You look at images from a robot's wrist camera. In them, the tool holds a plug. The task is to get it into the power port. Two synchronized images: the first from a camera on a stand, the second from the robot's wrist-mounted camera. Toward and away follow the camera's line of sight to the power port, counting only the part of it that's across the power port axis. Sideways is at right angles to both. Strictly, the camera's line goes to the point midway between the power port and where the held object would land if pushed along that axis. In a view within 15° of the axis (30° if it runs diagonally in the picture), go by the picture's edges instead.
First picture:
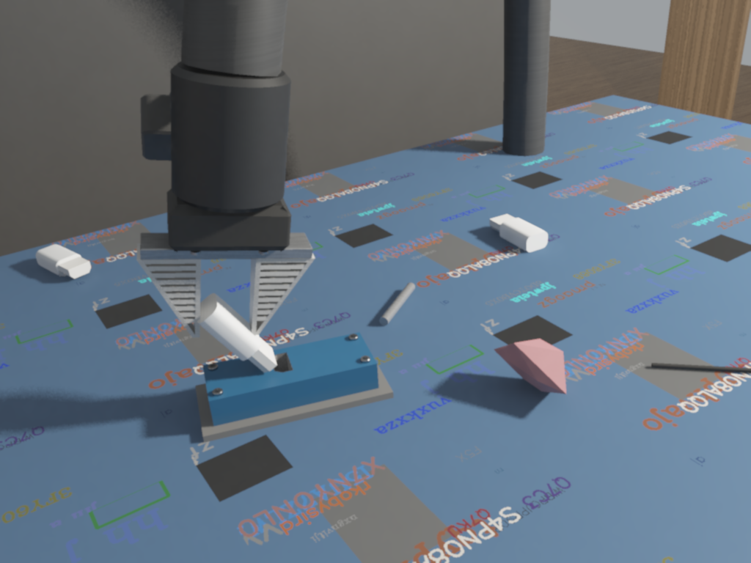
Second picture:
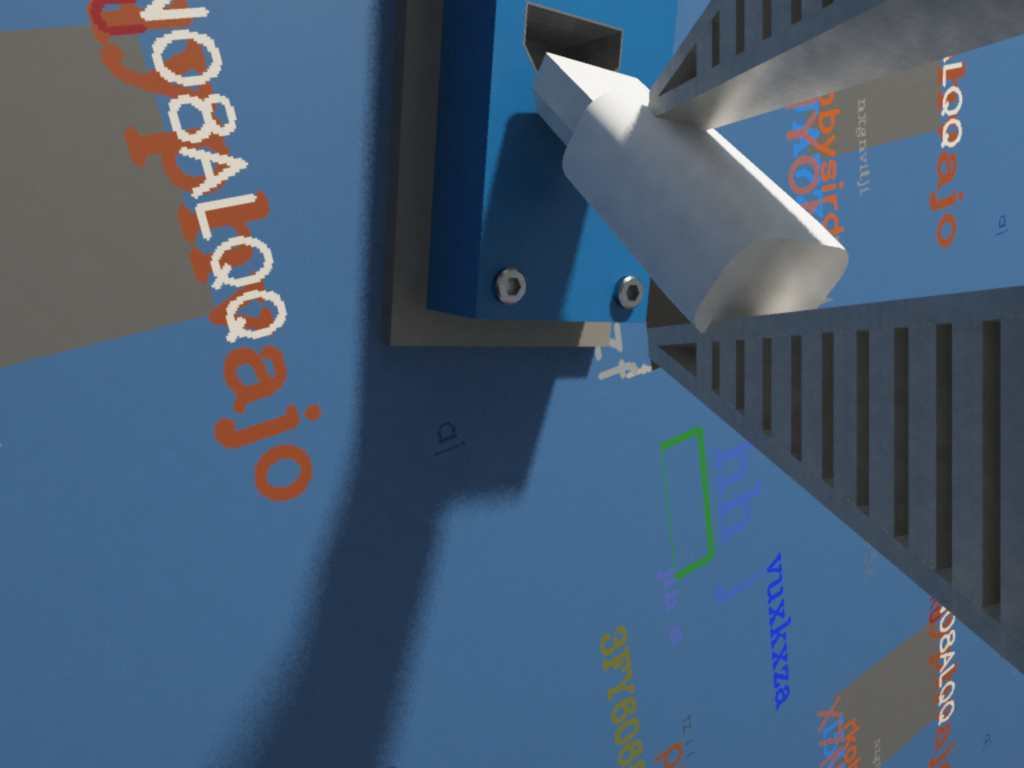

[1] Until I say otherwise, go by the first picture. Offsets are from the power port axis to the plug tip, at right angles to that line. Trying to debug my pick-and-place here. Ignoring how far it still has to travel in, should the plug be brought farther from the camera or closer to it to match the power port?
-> Farther
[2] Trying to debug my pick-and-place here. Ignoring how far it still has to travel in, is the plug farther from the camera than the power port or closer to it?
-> Closer
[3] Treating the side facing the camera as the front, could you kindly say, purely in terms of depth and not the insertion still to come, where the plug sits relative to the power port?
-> In front of it
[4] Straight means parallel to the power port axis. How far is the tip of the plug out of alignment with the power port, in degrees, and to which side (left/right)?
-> 34 degrees, right
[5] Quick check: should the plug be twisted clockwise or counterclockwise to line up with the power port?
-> counterclockwise
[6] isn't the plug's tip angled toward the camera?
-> no
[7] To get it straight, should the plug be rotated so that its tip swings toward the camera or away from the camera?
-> Toward the camera
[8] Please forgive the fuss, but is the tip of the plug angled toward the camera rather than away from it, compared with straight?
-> No
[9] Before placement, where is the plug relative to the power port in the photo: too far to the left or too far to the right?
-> It's too far to the left.
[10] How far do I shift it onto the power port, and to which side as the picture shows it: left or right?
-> 6.9 mm to the right
